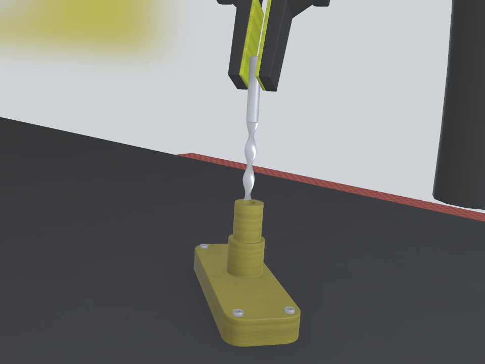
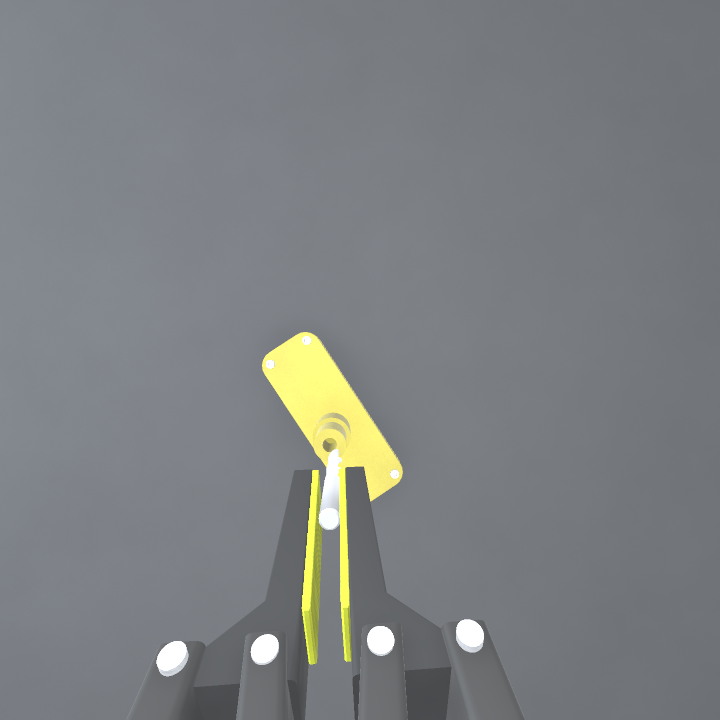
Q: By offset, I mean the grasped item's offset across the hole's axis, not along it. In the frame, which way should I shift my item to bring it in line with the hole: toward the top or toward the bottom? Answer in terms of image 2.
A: top

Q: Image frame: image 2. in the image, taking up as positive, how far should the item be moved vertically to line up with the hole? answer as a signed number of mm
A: +4.3 mm

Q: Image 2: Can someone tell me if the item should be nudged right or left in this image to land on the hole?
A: It should be nudged left.

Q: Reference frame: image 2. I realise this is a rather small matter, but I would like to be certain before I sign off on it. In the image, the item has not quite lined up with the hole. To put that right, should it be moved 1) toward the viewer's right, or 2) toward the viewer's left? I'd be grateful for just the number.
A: 2

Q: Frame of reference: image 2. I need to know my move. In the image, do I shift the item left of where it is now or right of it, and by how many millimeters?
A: Left of it, 2.4 mm
